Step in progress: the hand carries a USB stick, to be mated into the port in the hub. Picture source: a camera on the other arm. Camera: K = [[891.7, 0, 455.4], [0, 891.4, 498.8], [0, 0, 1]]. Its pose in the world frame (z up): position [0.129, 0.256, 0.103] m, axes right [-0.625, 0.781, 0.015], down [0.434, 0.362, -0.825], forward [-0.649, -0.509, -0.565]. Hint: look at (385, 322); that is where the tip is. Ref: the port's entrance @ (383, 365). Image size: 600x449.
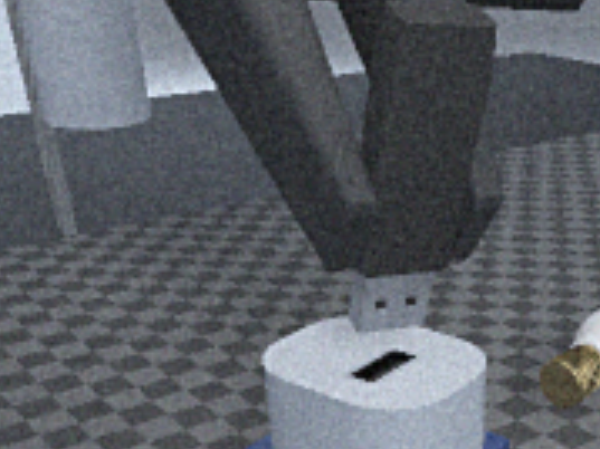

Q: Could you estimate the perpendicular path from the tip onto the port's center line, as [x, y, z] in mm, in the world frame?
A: [0.9, 0.0, 0.0]

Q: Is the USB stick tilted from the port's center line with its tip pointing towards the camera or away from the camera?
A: Away

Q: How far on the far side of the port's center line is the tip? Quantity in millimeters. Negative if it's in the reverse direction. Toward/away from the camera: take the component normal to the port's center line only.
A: +0.6

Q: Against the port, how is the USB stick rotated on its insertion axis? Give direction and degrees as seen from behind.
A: Clockwise 29°

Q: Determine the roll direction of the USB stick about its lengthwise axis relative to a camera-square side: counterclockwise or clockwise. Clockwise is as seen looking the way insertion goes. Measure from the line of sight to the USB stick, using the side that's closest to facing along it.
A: Counterclockwise

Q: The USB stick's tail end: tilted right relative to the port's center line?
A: Yes

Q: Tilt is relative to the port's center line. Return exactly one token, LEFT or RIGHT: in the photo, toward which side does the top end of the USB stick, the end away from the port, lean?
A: RIGHT

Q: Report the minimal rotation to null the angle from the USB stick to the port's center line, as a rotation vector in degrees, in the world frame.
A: [17, -3, 0]

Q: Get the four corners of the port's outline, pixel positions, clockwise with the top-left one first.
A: (348, 375), (393, 349), (417, 356), (372, 383)

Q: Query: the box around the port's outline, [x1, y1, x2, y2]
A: [348, 349, 417, 383]

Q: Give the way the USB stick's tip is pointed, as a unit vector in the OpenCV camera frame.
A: [-0.21, 0.66, 0.72]

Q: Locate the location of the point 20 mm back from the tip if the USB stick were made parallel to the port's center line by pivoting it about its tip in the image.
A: (381, 200)

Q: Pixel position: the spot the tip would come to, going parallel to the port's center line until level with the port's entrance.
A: (387, 364)
